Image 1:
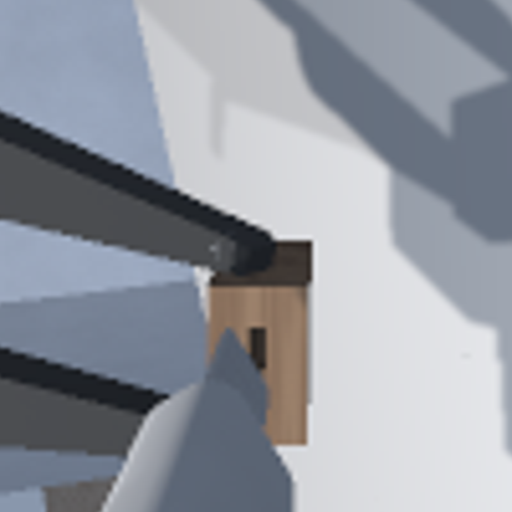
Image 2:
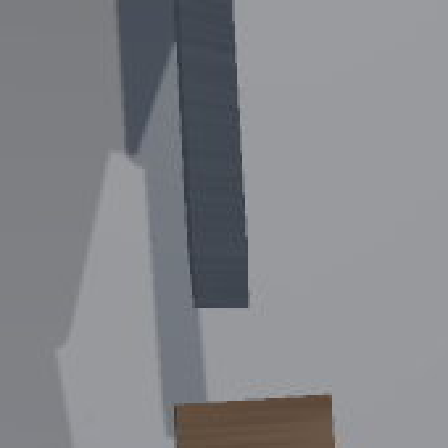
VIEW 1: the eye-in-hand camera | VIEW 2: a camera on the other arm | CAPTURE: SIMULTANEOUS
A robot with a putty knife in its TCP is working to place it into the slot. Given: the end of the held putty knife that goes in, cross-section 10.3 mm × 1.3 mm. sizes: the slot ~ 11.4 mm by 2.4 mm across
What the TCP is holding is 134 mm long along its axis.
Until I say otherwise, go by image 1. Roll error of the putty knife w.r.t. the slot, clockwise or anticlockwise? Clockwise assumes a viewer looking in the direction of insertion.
anticlockwise
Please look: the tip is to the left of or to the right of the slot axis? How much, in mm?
left, 0.7 mm
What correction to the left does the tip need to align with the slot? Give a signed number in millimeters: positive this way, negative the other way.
-0.7
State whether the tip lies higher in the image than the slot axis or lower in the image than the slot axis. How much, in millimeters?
higher, 3.5 mm
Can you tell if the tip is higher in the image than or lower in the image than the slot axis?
higher
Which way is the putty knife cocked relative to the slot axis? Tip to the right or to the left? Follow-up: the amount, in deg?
0 deg
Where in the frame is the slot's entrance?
[256, 366]
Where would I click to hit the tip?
[247, 357]
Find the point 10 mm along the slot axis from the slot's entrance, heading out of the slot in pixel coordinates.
[253, 378]
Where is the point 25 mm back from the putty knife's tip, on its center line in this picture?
[238, 389]
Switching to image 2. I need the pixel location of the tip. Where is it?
[221, 308]
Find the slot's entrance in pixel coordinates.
[250, 399]
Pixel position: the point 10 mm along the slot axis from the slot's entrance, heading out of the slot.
[246, 335]
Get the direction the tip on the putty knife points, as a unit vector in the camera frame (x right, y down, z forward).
[0.07, 1.00, -0.06]
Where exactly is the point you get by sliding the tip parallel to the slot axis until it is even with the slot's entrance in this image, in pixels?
[227, 401]
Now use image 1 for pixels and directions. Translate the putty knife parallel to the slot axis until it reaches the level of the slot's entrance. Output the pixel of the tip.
[251, 341]
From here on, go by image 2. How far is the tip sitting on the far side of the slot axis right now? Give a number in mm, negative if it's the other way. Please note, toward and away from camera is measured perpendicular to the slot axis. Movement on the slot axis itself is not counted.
-1.0
